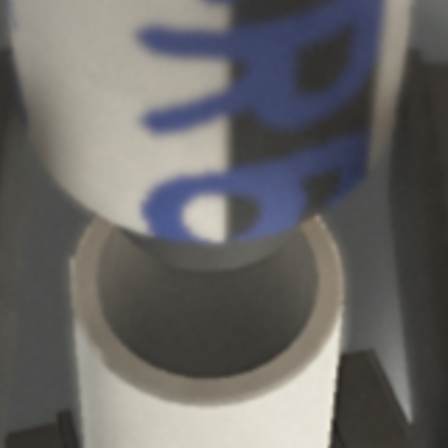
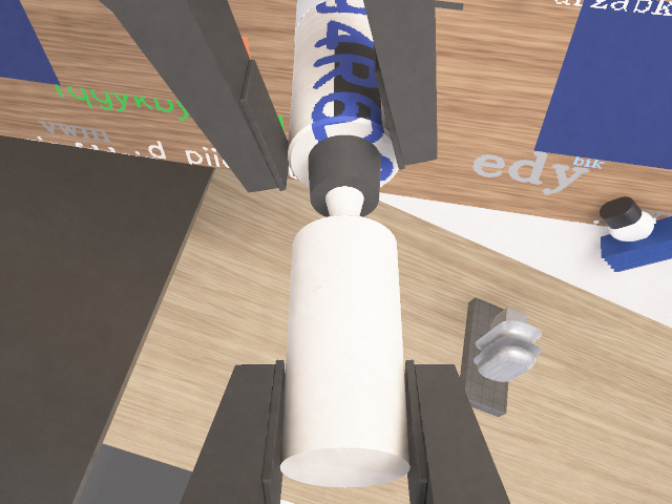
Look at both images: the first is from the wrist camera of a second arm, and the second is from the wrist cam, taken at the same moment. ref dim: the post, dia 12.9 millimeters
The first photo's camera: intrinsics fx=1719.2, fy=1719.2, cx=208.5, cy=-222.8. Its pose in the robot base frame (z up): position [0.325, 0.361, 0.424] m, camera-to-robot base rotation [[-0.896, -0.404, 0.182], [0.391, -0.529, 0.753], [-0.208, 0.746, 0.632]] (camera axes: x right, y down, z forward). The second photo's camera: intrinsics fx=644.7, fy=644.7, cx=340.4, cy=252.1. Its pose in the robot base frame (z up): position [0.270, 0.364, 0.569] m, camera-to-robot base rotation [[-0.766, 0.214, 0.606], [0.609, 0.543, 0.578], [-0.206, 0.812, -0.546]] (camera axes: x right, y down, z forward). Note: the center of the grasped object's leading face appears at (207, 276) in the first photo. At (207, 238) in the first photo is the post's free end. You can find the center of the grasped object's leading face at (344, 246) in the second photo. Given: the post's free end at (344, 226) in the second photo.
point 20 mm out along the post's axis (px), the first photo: (206, 408)
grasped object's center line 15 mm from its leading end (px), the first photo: (206, 401)
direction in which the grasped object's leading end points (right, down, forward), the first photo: [0.00, -0.75, -0.67]
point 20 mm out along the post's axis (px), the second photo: (344, 335)
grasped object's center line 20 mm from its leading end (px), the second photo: (344, 361)
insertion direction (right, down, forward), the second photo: [0.00, -0.81, 0.58]
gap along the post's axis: 4.0 mm
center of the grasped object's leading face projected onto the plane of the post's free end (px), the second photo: (344, 226)
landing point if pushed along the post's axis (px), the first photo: (207, 238)

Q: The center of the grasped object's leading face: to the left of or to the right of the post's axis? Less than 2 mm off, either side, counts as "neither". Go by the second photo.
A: neither

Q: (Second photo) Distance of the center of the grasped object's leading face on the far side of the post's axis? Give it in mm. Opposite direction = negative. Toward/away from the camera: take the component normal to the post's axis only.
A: 0.0
